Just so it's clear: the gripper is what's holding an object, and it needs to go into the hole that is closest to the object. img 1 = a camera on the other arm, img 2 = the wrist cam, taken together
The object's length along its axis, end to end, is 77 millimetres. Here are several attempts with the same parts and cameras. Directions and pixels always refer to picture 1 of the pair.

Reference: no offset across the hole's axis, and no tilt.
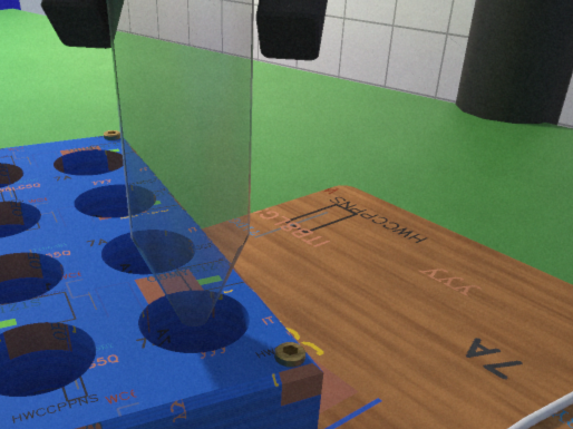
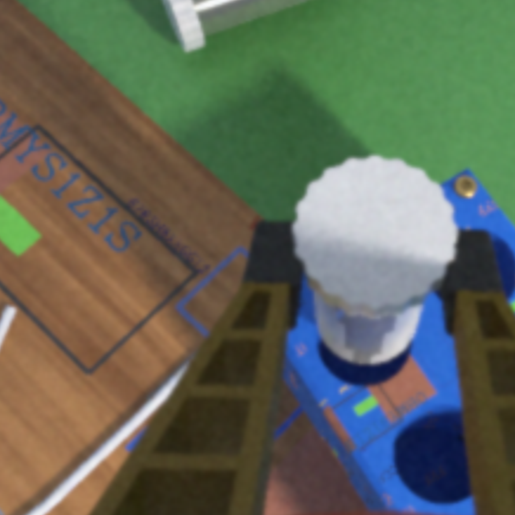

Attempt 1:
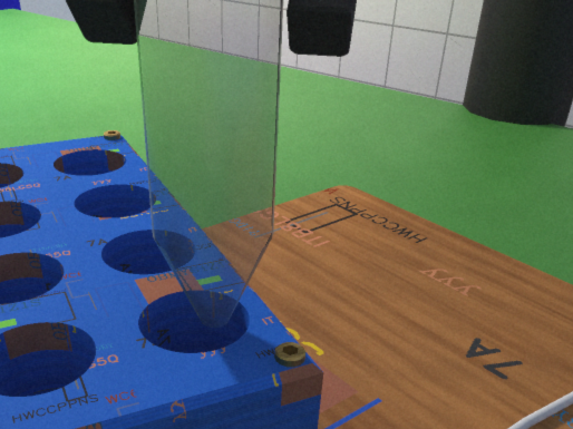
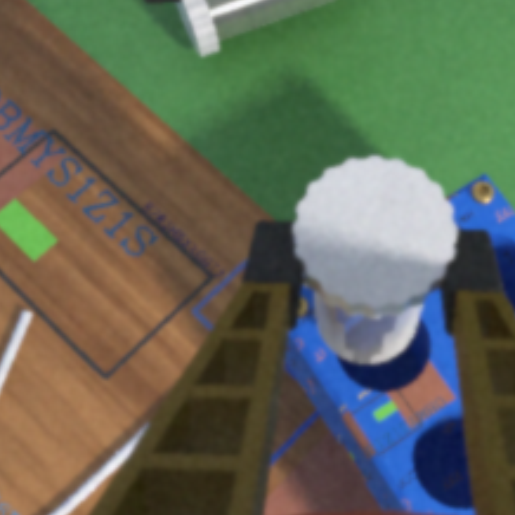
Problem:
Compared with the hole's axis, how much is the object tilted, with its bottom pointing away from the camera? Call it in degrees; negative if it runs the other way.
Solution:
0.0
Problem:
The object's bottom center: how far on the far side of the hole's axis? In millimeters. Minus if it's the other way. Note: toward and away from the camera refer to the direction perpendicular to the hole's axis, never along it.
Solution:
-2
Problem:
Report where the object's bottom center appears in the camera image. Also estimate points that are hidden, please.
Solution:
[214, 319]
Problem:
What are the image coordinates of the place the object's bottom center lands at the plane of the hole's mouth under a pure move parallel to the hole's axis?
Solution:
[214, 324]
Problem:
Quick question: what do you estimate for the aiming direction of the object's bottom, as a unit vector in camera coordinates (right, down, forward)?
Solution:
[-0.01, 0.81, 0.59]
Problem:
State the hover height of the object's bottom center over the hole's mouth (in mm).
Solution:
1 mm

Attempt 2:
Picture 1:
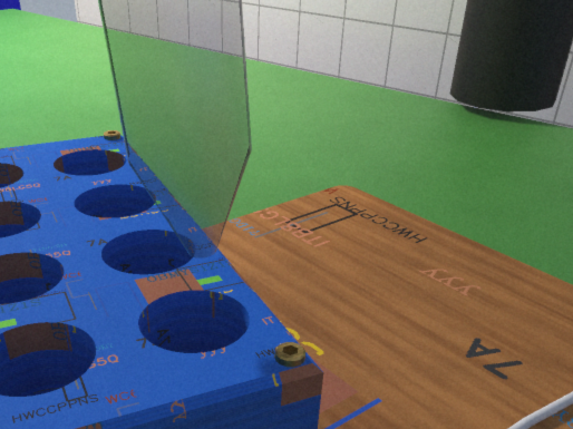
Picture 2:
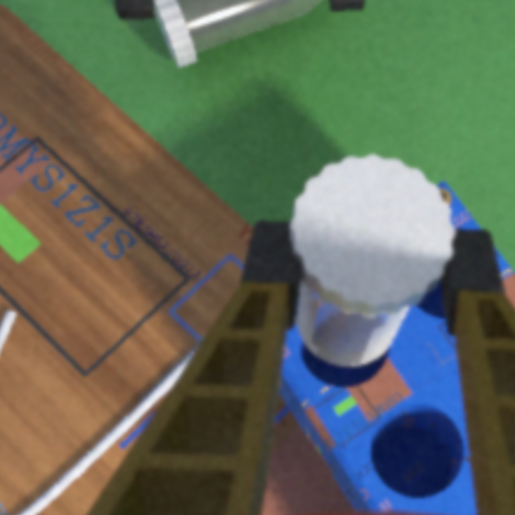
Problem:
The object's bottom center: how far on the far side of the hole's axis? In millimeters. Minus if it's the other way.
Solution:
+4
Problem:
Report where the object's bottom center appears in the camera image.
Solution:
[202, 251]
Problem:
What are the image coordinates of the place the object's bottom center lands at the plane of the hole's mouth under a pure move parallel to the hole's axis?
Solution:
[204, 309]
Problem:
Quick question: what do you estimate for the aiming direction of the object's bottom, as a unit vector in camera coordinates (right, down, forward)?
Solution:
[0.08, 0.81, 0.59]
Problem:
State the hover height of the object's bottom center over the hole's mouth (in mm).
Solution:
16 mm

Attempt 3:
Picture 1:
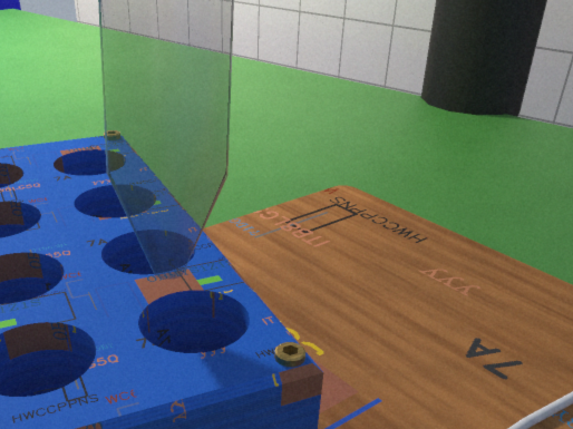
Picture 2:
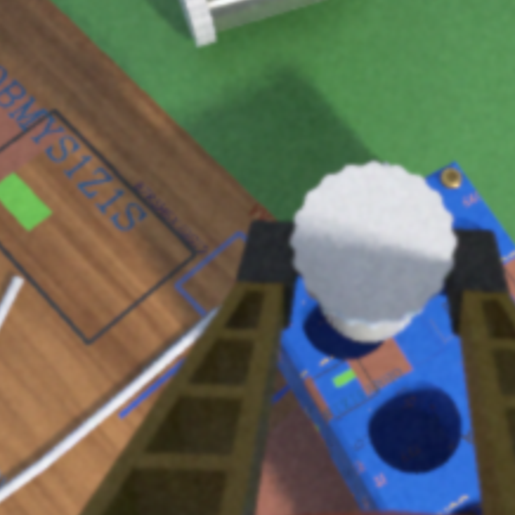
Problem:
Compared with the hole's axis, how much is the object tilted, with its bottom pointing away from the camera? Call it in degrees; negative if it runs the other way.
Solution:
-9.6
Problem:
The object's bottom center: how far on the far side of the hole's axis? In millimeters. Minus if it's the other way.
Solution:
+2
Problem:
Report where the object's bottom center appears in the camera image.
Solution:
[168, 274]
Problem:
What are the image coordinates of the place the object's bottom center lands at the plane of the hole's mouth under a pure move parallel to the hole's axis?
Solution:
[171, 315]
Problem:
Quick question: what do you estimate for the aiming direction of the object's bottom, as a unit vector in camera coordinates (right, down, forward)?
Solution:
[-0.05, 0.90, 0.44]
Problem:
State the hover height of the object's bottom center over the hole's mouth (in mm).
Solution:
11 mm
